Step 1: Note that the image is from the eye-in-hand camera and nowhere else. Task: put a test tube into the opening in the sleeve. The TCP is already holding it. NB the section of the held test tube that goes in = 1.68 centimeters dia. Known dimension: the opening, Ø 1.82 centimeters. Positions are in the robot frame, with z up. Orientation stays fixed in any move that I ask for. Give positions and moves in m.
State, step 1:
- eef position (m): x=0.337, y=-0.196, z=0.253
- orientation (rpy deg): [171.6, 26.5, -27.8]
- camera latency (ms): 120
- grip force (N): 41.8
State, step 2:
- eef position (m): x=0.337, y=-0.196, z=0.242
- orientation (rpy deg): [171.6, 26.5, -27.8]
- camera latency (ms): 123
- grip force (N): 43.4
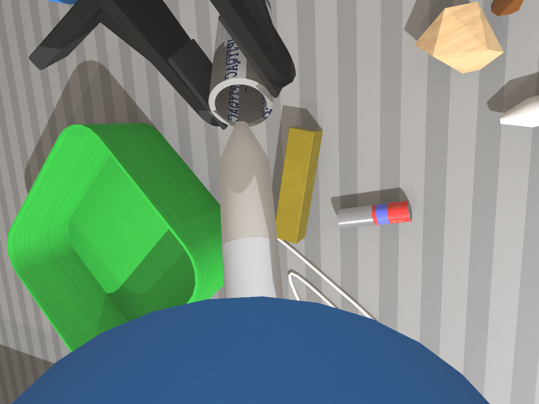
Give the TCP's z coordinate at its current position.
0.242
